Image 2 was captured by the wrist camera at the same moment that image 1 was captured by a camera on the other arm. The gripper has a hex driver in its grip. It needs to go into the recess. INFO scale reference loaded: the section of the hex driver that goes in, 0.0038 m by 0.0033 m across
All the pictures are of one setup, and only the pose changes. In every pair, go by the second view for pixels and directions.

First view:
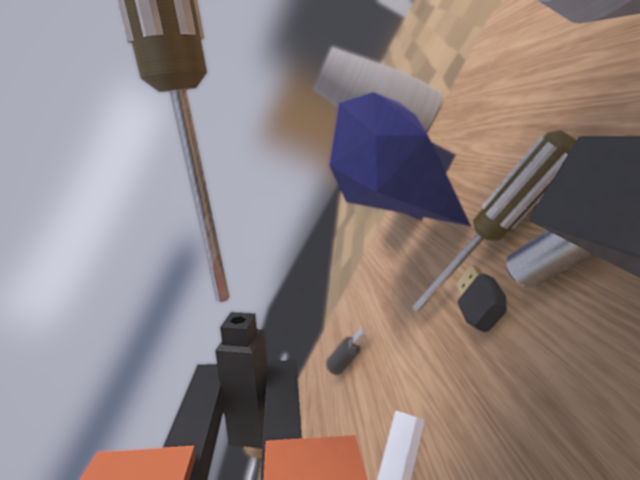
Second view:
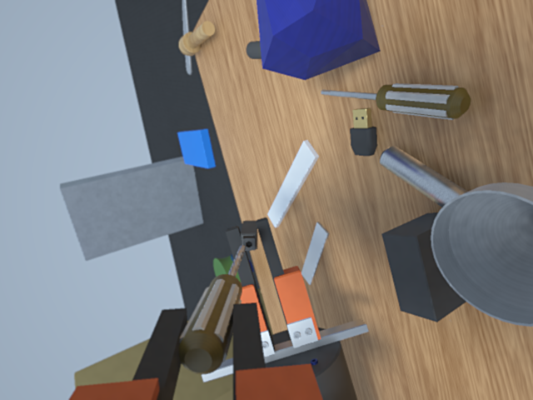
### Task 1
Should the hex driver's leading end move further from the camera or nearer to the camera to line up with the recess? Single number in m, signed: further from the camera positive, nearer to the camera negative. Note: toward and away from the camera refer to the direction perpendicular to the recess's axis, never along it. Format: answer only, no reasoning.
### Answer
-0.0004

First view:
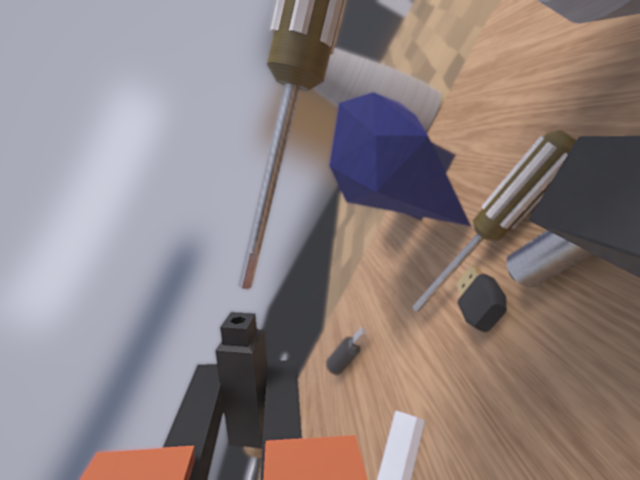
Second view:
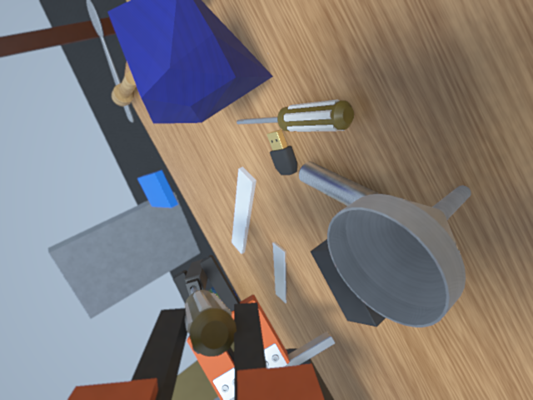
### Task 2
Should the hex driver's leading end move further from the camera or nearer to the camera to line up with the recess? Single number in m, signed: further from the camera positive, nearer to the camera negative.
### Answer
0.0028

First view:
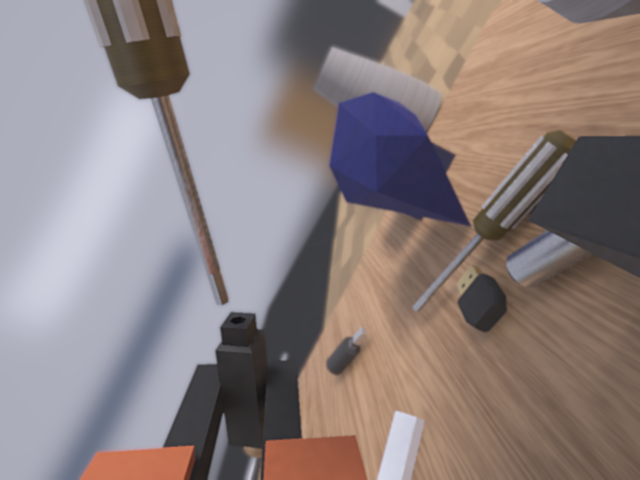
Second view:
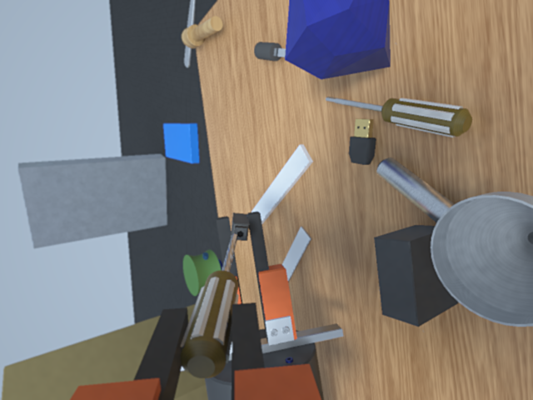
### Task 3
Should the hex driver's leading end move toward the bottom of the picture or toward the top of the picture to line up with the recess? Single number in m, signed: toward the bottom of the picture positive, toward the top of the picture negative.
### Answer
0.0001

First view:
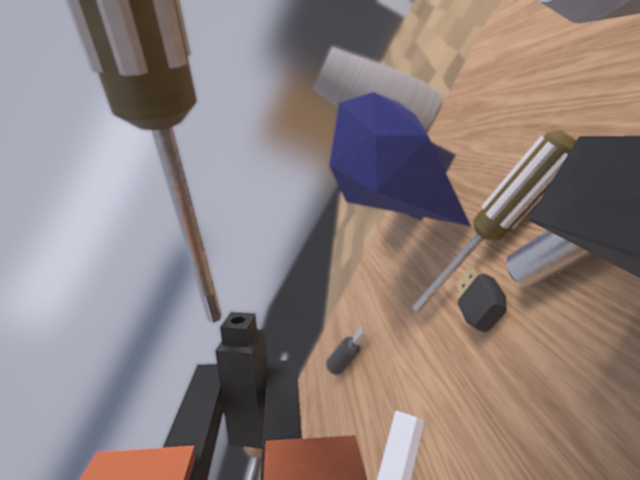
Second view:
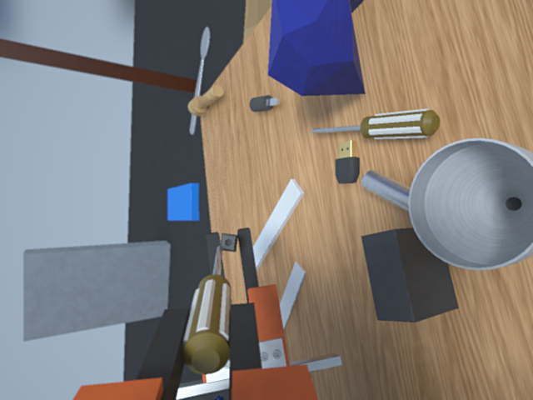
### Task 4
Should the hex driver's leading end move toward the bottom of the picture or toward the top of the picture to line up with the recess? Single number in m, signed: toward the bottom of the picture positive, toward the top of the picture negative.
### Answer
-0.0035

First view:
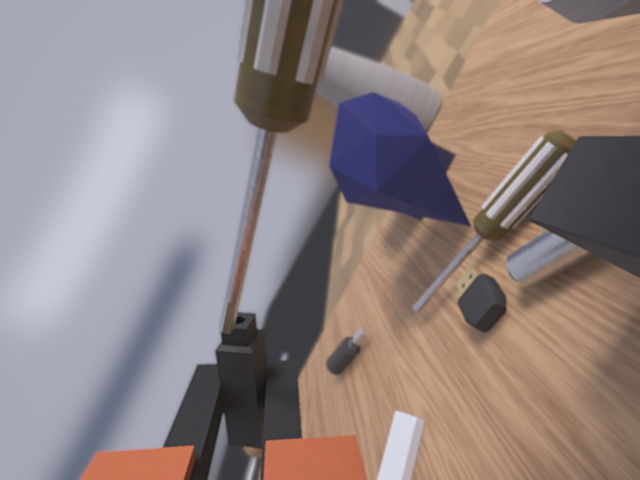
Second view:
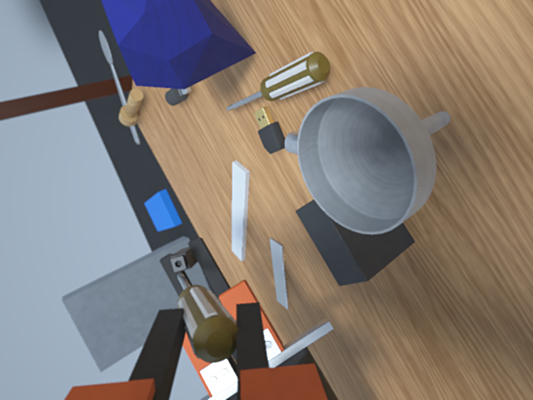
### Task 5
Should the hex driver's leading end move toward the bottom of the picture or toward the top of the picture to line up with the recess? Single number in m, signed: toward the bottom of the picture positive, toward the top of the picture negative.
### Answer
-0.0068

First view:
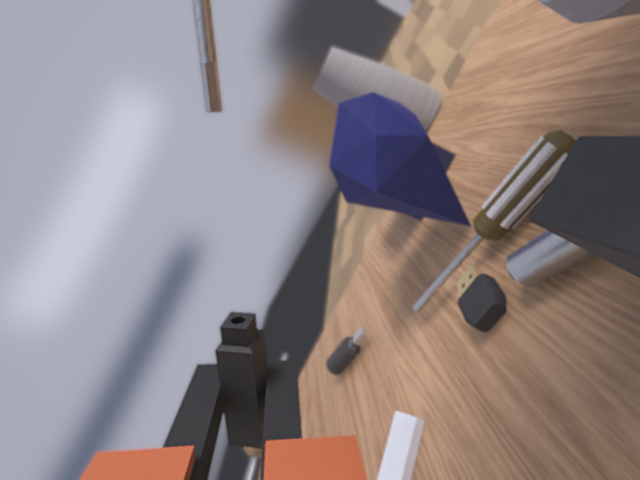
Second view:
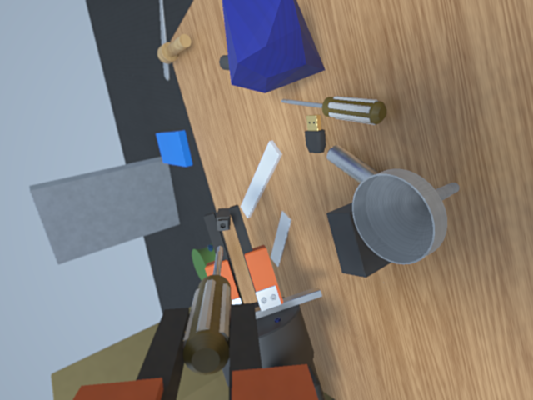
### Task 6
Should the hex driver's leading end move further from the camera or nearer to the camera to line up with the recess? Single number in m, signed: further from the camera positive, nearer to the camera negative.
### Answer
0.0000
